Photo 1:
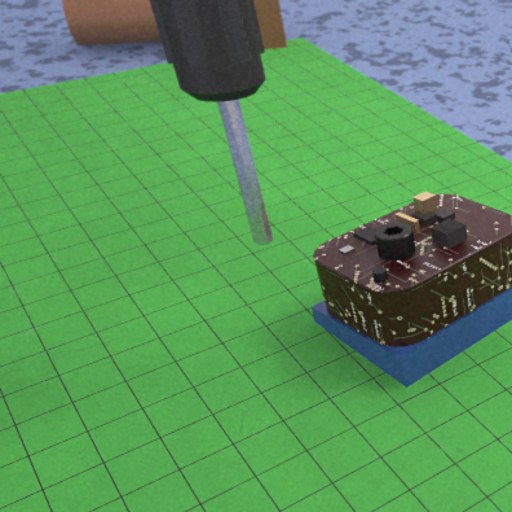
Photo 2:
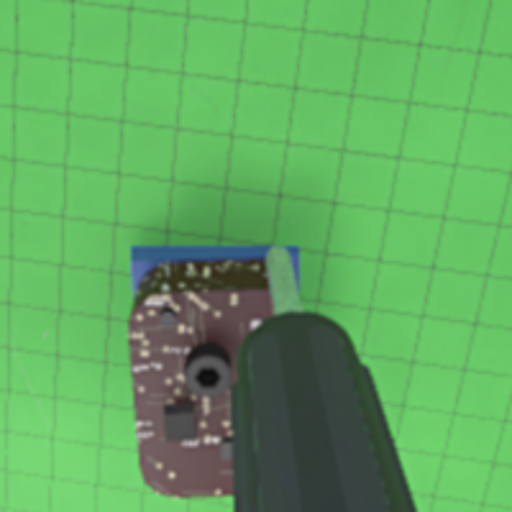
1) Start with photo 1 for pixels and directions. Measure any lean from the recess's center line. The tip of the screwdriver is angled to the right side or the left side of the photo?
It is angled to the left side.
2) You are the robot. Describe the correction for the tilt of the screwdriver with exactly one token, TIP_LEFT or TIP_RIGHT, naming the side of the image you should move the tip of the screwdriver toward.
TIP_RIGHT
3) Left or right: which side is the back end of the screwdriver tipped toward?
Right
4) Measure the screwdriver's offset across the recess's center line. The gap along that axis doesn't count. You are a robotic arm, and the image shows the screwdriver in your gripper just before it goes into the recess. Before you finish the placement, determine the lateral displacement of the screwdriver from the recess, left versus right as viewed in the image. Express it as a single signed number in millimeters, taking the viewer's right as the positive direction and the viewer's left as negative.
-41 mm
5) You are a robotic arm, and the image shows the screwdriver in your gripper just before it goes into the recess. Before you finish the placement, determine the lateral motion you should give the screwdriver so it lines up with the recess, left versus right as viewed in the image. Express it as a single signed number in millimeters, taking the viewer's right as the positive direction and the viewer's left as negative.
+41 mm
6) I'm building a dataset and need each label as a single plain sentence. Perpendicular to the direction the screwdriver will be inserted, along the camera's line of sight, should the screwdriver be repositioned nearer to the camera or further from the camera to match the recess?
It should be repositioned further from the camera.
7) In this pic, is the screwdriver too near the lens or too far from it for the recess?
Too near
